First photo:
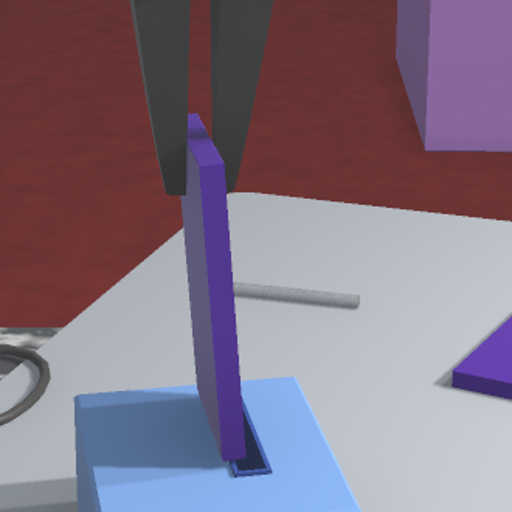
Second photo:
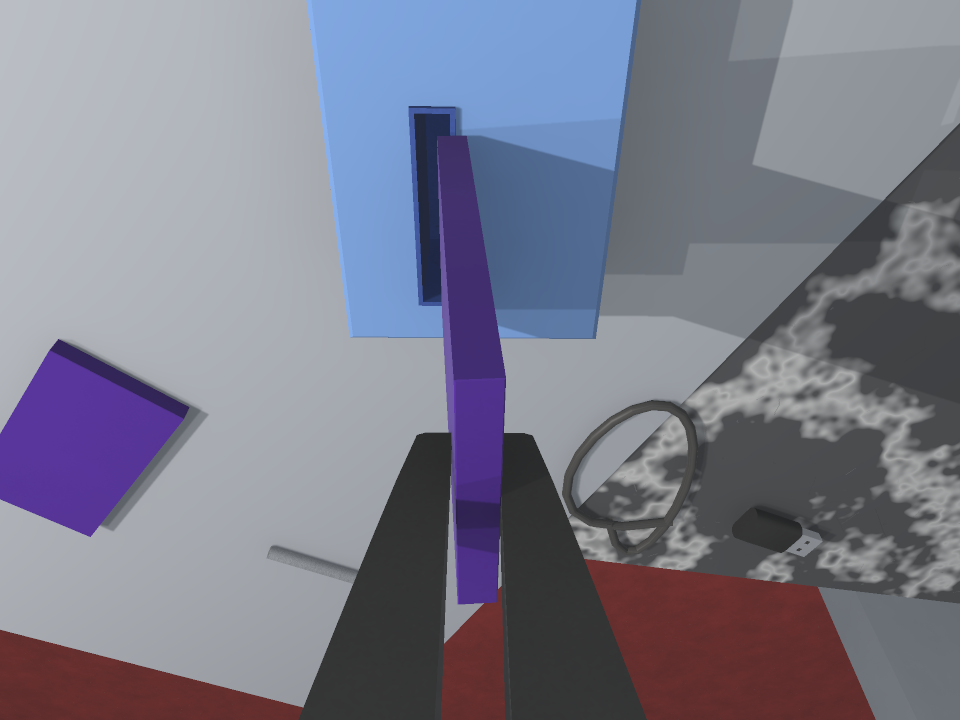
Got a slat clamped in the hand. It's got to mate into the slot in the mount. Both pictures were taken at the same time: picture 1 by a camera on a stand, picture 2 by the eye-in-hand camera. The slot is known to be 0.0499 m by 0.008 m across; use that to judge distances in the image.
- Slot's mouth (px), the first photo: [237, 431]
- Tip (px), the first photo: [220, 422]
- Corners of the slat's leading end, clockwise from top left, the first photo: [197, 389], [218, 386], [246, 458], [222, 462]
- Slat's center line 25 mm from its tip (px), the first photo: [214, 344]
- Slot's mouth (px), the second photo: [435, 216]
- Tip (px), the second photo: [453, 232]
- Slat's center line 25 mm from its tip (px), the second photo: [458, 286]
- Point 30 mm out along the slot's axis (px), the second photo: [428, 280]
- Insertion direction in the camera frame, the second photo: [0.00, -0.61, 0.79]
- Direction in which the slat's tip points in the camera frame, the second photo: [-0.07, -0.61, 0.79]
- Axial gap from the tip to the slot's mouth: 1.5 mm
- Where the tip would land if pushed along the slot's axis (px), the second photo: [453, 230]
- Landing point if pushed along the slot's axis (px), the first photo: [220, 426]
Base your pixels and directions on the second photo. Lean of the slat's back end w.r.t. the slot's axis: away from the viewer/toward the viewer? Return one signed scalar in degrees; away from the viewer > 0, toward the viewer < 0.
-1
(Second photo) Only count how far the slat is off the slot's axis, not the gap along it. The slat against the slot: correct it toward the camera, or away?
toward the camera
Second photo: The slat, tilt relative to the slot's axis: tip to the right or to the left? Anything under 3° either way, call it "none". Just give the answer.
Left
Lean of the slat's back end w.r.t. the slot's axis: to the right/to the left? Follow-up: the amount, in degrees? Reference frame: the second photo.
4° right
